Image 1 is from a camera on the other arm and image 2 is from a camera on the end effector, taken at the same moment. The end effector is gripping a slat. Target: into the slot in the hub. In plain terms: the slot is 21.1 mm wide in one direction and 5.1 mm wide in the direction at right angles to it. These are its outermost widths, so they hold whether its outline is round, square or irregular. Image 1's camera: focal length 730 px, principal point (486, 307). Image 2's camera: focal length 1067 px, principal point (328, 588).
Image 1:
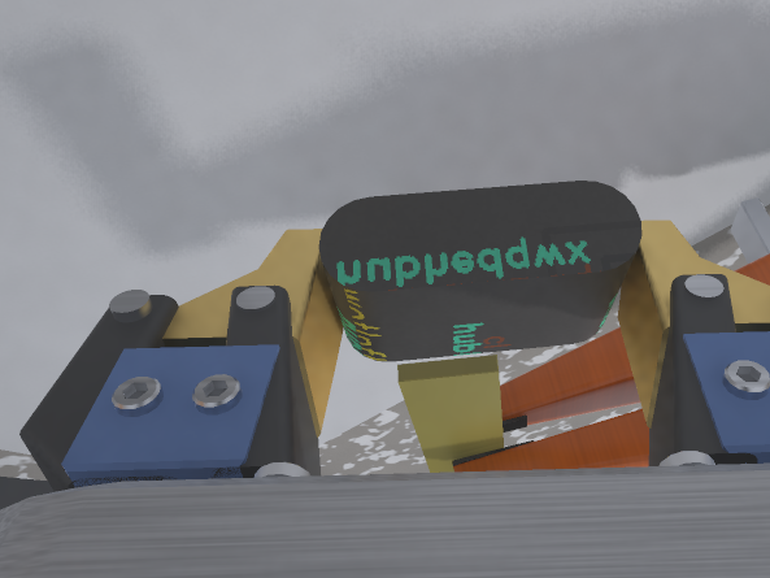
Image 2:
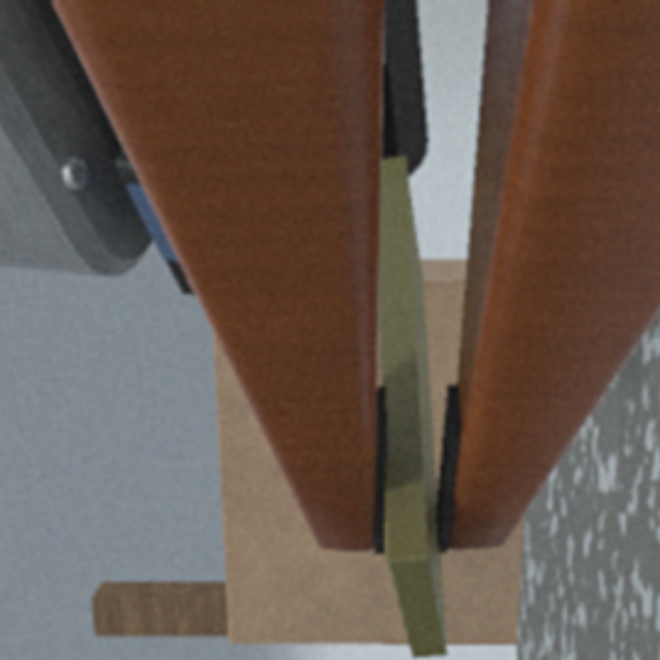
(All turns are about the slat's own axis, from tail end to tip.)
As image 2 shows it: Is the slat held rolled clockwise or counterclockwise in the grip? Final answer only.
Counterclockwise
